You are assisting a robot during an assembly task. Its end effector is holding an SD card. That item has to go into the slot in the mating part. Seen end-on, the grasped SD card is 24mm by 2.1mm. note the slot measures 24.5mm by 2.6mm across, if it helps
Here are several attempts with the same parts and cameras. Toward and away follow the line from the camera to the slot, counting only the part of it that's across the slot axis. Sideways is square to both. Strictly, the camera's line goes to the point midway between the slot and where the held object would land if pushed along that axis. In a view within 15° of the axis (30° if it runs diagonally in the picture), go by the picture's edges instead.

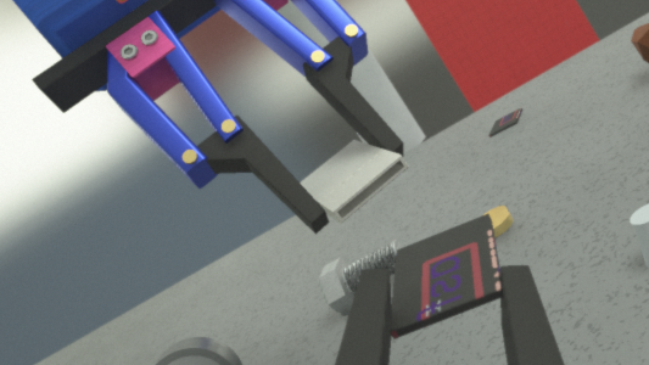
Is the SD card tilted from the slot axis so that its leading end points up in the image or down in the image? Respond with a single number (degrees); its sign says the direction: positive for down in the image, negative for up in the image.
-25
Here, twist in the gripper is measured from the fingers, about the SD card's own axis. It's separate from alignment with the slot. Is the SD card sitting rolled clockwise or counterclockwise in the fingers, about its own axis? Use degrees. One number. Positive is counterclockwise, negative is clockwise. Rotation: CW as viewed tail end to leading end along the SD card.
22
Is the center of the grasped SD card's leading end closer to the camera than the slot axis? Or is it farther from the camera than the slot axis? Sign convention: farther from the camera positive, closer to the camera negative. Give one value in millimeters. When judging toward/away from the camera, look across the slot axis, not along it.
2
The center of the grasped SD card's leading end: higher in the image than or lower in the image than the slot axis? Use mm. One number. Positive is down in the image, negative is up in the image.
2
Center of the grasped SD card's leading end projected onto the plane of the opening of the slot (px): (372, 198)

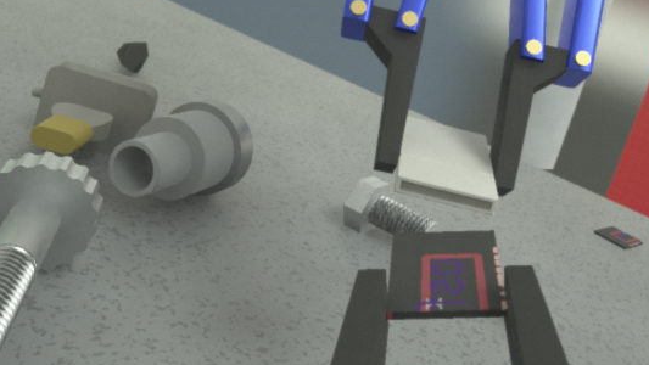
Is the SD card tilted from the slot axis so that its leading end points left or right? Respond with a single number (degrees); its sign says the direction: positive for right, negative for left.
0
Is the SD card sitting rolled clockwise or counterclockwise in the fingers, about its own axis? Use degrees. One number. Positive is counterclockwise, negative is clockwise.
0
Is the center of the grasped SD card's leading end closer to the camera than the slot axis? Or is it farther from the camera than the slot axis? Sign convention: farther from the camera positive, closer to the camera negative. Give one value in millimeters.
3
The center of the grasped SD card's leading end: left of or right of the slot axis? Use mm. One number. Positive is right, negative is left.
-1
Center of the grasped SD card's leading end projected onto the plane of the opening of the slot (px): (442, 205)

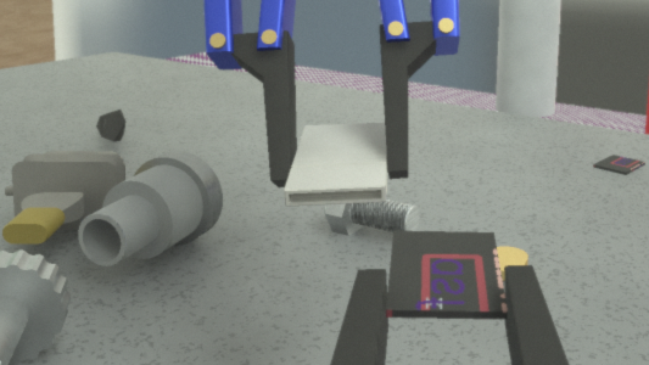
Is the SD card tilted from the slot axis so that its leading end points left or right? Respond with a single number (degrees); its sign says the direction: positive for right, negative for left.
2
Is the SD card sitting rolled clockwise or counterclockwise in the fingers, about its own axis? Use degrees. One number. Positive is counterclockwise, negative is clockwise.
-3
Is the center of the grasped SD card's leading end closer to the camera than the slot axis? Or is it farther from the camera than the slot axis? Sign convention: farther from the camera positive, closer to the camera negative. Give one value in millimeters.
-2
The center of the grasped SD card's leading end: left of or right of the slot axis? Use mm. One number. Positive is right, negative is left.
28
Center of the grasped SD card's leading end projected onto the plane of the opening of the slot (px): (438, 192)

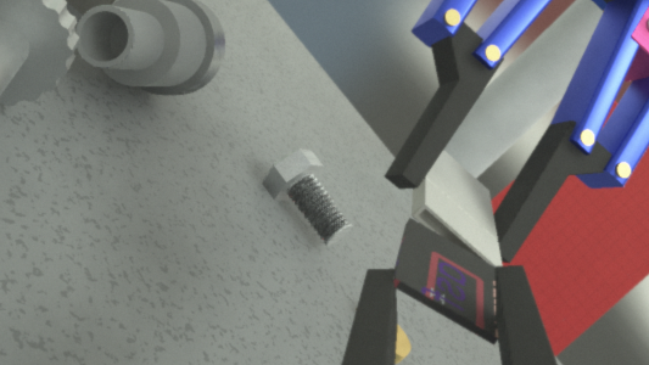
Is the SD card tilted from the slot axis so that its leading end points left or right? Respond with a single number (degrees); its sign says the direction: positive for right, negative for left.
3
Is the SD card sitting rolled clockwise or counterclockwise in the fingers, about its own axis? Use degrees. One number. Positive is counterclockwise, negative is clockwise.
-32
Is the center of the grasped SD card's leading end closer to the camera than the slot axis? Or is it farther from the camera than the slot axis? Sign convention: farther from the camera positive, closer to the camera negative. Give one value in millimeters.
-2
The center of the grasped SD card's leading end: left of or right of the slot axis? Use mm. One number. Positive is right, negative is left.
-2
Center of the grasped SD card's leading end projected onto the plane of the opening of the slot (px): (450, 238)

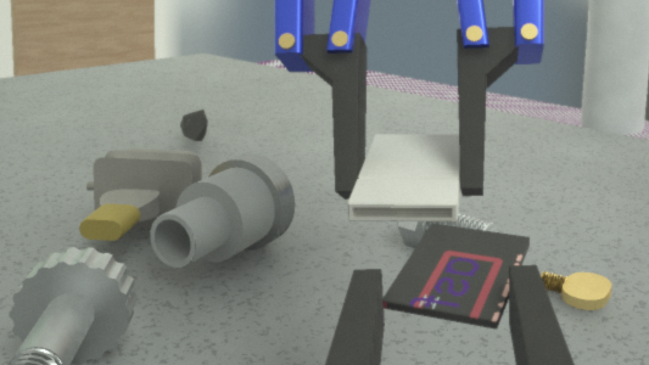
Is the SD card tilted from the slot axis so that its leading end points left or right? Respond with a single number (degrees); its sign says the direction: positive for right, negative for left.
14
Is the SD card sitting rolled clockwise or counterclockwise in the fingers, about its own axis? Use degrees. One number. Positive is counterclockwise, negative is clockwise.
0
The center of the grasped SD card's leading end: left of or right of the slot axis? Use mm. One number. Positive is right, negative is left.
19
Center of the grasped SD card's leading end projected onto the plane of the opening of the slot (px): (480, 221)

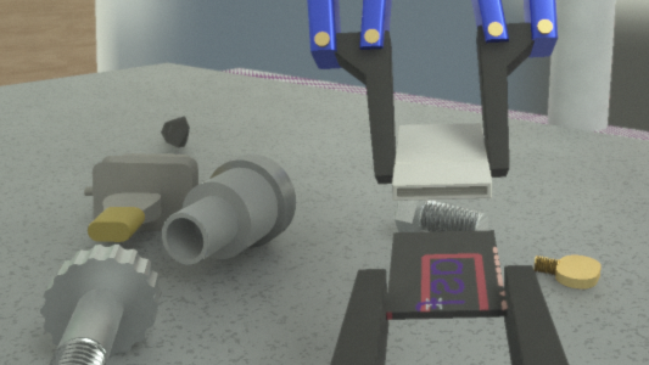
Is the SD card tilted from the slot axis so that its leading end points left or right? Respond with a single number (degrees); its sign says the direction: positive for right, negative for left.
0
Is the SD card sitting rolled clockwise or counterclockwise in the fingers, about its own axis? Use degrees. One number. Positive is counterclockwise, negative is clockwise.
0
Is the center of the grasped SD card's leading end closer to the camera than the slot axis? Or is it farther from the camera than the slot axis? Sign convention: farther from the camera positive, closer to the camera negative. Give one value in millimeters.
0
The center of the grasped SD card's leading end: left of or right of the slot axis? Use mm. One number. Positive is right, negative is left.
0
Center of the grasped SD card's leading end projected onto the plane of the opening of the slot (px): (442, 191)
